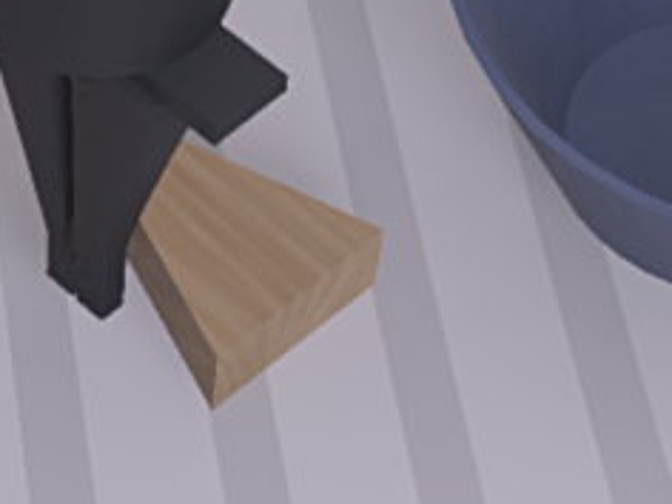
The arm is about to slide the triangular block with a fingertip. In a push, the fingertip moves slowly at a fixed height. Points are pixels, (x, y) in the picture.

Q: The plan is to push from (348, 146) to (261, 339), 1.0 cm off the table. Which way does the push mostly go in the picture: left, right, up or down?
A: down

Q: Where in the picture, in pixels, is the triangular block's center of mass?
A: (217, 249)

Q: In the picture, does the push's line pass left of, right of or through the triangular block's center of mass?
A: Right of it

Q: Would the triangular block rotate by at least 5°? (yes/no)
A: yes
